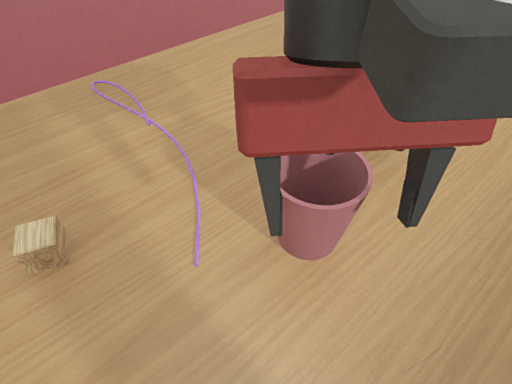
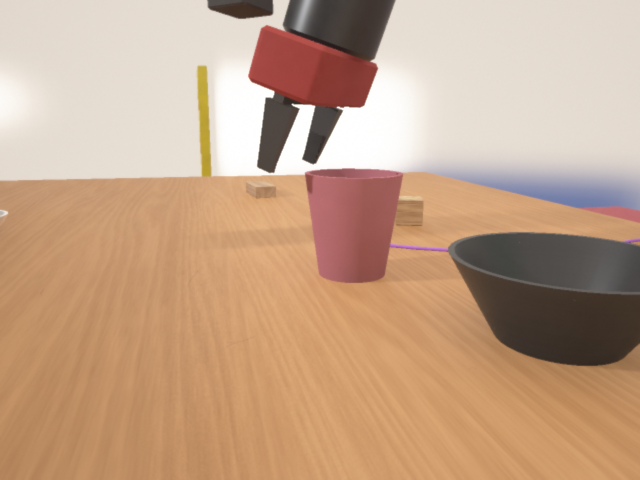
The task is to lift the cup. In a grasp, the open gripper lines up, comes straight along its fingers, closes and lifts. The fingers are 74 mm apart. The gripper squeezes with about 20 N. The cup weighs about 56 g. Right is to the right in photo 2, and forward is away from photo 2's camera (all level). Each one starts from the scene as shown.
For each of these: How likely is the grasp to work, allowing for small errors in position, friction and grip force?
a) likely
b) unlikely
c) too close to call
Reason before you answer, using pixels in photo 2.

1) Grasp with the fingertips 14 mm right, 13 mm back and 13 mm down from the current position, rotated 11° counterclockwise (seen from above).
Open fingertips: (295, 190) and (315, 178)
Their height above the table: 71 mm
Way in: clear.
The fingers overlap it by 12 mm from their tips.
They meet a corner or a slope.
That's too steep for friction to hold.
Answer: b

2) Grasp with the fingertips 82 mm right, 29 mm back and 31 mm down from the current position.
Open fingertips: (381, 219) and (405, 204)
Their height above the table: 52 mm
Way in: clear.
The fingers overlap it by 28 mm from their tips.
They only catch its edge, so the first finger pushes it aside.
Answer: b
